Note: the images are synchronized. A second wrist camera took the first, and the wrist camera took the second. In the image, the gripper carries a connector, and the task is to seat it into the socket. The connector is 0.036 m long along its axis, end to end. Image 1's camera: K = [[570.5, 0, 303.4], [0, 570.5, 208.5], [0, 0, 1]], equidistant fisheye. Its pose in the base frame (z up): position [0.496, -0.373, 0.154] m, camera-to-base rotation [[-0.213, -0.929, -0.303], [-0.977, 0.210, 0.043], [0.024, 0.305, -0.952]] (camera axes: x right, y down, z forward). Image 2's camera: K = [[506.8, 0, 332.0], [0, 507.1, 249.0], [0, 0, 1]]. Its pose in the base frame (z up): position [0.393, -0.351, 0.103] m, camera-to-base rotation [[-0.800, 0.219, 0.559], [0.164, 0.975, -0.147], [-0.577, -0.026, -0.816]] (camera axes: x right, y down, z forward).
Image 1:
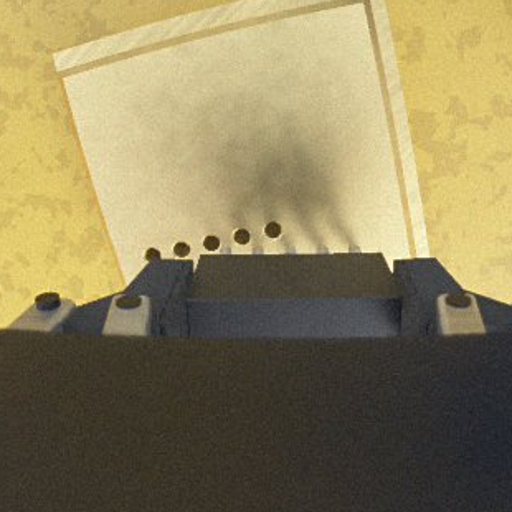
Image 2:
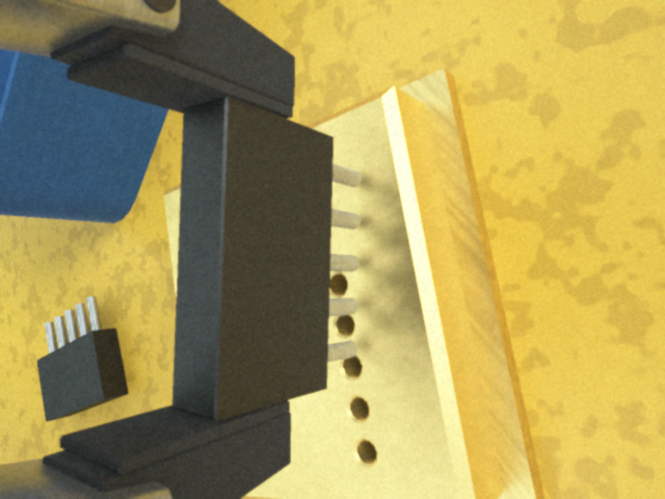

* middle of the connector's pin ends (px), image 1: [290, 251]
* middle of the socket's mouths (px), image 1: [211, 244]
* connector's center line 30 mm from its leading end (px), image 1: [293, 305]
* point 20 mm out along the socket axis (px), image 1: [199, 277]
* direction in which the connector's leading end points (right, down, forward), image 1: [-0.05, -0.29, 0.96]
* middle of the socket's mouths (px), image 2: [350, 366]
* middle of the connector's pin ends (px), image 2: [352, 263]
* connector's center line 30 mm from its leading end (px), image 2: [233, 257]
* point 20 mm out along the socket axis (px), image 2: [282, 387]
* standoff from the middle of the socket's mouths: 1.8 mm
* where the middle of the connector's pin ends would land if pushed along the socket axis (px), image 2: [357, 263]
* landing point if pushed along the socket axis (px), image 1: [290, 248]

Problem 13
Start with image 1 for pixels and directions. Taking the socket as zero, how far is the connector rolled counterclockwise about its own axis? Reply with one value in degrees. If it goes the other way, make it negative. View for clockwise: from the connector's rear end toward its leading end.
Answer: -12

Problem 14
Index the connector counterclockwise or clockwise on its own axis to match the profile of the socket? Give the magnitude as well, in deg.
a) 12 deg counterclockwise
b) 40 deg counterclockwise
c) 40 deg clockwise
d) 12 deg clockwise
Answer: a

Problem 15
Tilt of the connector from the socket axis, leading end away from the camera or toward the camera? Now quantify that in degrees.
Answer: away, 1 deg

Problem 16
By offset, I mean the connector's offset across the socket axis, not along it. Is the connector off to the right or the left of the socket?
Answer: It's off to the right.

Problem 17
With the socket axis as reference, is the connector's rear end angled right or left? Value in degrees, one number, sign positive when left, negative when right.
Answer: -1
